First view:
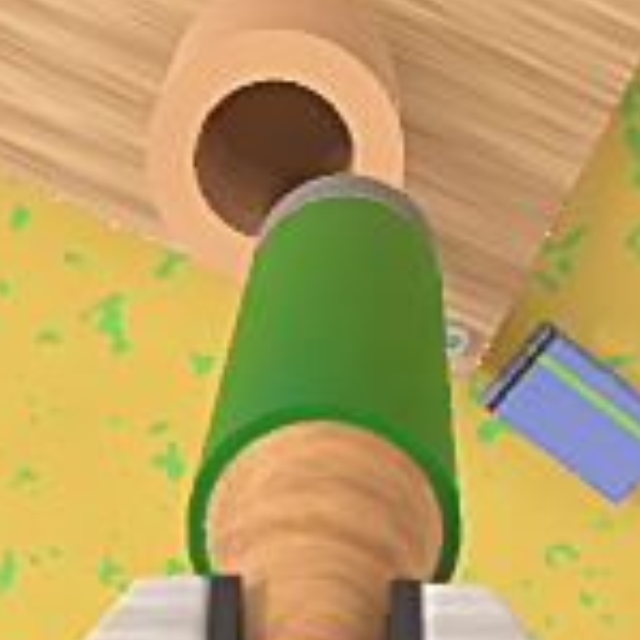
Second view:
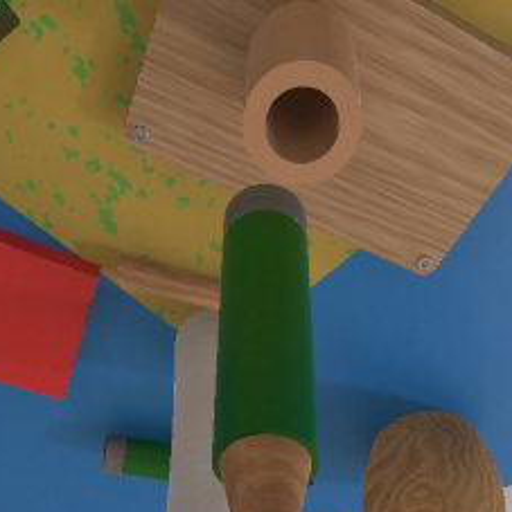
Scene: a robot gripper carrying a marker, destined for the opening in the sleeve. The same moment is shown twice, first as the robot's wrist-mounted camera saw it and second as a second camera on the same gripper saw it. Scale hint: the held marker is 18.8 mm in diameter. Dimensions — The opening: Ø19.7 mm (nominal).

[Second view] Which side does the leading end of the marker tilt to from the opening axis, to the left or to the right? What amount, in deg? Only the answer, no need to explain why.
1.4° left
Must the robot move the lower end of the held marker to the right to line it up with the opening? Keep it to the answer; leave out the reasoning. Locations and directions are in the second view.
Yes
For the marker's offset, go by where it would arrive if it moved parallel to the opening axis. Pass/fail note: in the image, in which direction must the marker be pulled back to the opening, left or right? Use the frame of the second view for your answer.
Right
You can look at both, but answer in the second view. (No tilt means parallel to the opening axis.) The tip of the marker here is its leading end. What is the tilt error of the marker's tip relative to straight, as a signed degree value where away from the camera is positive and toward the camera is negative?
-2.1°
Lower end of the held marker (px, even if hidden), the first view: (346, 264)
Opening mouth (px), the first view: (274, 162)
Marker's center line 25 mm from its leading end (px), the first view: (340, 336)
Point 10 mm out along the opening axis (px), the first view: (272, 183)
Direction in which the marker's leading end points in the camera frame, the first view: [0.04, -0.41, 0.91]
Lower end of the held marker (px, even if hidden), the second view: (265, 220)
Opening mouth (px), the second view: (302, 126)
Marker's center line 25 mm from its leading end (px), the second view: (265, 291)
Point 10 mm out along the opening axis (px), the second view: (302, 145)
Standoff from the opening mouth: 0.0433 m
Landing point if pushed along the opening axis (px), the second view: (269, 127)
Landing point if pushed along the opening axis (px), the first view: (346, 160)
